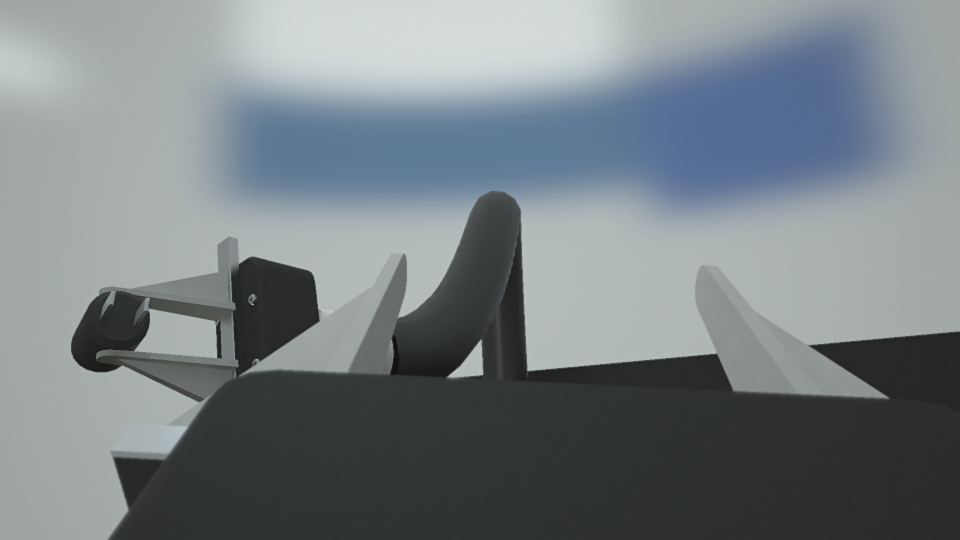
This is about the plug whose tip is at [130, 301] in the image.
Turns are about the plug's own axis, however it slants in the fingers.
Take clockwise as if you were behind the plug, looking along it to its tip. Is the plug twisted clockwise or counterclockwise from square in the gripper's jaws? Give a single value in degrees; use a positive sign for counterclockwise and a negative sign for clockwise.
8

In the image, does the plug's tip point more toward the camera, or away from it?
toward

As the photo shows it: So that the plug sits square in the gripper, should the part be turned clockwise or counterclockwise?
counterclockwise

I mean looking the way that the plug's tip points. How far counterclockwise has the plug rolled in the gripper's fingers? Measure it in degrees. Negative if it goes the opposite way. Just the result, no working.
8
